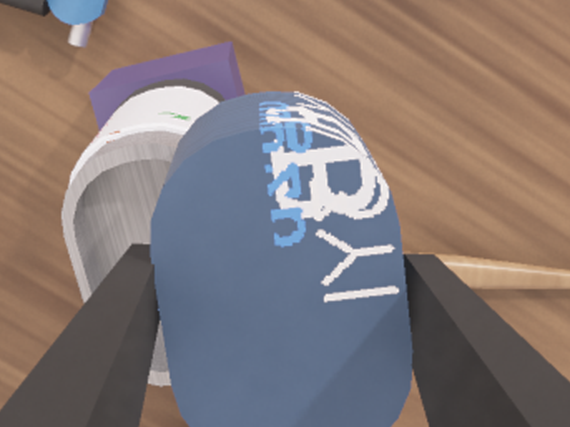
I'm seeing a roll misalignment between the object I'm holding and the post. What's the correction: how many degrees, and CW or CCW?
6.3° CCW
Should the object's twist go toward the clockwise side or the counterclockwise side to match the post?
counterclockwise
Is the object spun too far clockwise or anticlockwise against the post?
clockwise
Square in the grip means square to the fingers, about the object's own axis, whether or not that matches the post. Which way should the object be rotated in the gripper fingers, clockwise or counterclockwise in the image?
Clockwise
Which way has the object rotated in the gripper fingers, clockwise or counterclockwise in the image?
Counterclockwise
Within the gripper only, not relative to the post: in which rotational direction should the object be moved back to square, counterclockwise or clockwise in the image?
Clockwise
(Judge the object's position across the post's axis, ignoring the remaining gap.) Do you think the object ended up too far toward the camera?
Yes
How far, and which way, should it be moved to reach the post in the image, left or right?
20.7 mm left
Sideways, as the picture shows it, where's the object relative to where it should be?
Too far right
